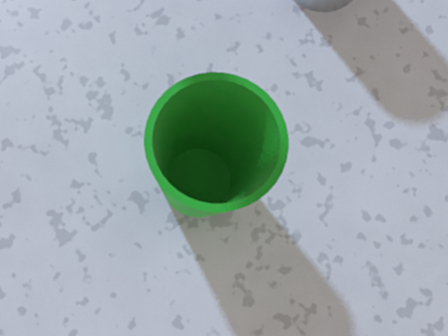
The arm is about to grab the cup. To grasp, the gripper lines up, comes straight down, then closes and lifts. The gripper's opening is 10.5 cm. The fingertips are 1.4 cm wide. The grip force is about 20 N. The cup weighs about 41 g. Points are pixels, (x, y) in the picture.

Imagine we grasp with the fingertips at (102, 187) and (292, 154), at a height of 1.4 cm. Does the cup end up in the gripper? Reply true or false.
true
